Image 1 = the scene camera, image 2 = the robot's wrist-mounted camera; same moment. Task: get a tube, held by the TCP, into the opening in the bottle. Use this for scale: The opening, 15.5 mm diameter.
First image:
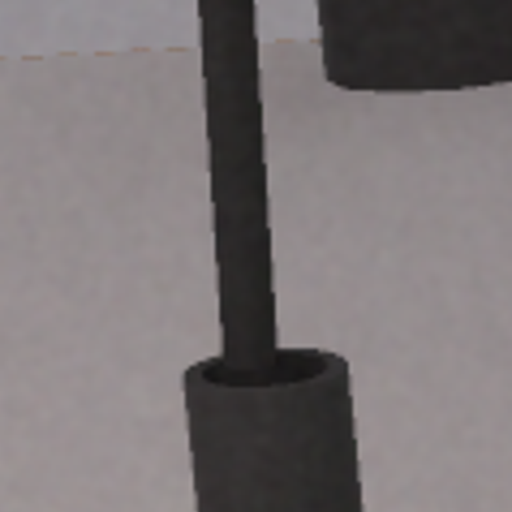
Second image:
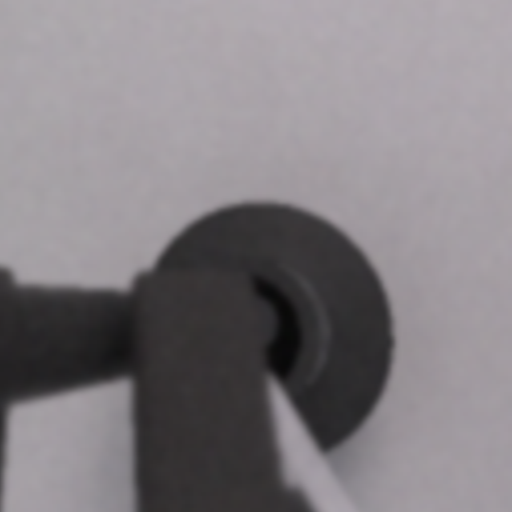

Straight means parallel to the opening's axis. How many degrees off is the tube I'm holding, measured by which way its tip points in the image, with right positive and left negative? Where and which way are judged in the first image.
-2°

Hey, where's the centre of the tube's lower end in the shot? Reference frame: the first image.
[250, 362]

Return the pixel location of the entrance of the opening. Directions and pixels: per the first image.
[265, 369]

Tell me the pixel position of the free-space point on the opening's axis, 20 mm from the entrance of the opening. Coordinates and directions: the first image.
[248, 211]

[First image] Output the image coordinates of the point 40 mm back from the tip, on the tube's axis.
[229, 41]

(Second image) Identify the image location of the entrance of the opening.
[241, 334]

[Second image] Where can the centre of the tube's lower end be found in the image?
[250, 322]

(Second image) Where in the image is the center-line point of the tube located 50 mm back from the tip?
[186, 328]

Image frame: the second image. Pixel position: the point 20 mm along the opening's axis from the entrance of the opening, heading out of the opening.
[225, 336]

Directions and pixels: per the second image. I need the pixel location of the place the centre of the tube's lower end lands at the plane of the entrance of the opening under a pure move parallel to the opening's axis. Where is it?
[251, 322]

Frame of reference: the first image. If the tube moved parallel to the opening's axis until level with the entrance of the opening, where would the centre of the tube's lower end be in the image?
[252, 373]
